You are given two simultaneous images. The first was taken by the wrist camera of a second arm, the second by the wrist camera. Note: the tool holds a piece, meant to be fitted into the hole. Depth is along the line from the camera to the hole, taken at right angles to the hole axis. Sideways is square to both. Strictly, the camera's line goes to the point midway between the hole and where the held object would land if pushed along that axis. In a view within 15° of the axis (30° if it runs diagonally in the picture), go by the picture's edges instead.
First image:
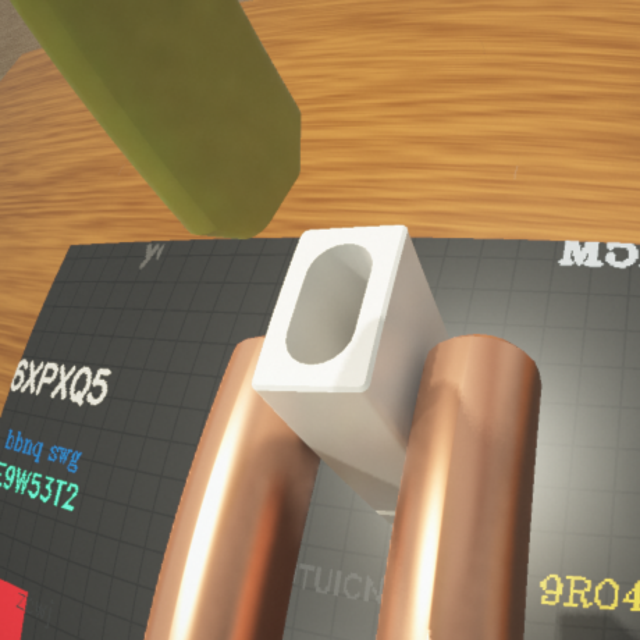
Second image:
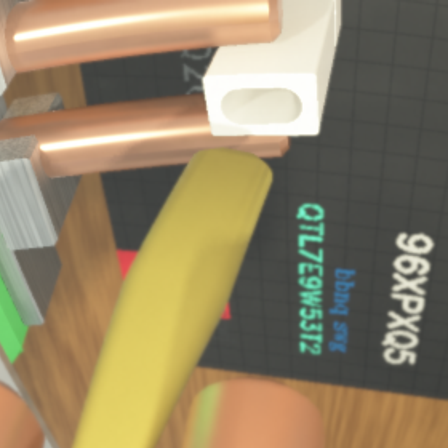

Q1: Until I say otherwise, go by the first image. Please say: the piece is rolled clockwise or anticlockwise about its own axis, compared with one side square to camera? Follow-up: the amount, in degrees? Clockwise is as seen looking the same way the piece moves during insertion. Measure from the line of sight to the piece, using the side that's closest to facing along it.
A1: 33° anticlockwise
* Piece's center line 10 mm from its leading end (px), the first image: (203, 108)
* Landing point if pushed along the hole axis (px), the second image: (252, 110)
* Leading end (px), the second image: (236, 160)
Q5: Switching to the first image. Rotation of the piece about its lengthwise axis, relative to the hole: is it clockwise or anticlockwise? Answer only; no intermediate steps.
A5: Clockwise
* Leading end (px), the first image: (267, 199)
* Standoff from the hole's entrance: 16.1 mm
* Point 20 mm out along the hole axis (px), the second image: (241, 169)
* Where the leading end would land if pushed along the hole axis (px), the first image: (333, 313)
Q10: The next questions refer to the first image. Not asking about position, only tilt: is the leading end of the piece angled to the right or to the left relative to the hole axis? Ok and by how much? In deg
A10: 7° right
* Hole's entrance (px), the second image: (261, 106)
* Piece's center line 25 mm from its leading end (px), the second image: (196, 244)
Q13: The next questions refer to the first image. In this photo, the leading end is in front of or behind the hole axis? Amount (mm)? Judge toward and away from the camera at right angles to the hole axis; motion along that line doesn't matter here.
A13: 1.8 mm in front
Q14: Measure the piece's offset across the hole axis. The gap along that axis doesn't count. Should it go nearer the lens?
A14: No
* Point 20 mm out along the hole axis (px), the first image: (247, 151)
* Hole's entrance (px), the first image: (329, 300)
